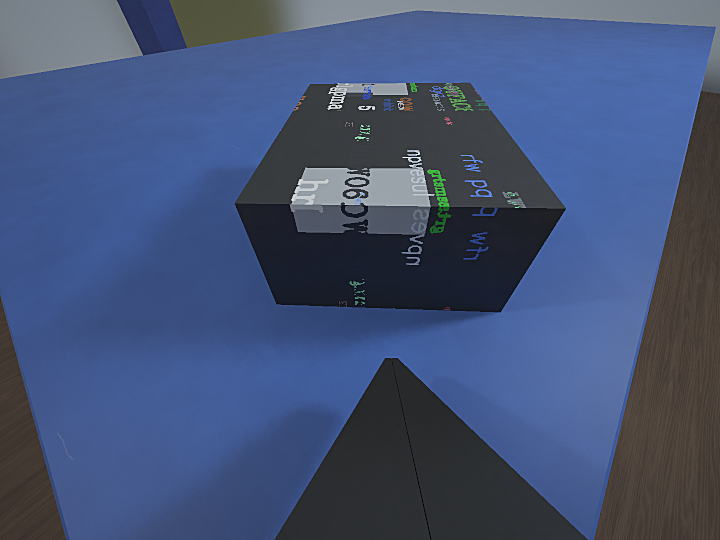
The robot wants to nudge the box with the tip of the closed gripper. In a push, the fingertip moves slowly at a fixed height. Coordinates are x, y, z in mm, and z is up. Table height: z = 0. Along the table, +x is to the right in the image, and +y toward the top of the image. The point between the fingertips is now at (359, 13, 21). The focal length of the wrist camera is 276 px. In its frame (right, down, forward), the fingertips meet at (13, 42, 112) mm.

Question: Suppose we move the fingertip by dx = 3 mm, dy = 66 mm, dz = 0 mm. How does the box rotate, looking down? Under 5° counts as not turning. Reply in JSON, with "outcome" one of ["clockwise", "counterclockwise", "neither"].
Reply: {"outcome": "neither"}

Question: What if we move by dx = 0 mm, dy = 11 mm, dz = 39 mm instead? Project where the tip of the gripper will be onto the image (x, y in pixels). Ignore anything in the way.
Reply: (396, 291)

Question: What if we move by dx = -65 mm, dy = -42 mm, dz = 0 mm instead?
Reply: (190, 509)

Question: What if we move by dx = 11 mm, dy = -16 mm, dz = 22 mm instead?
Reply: (433, 393)
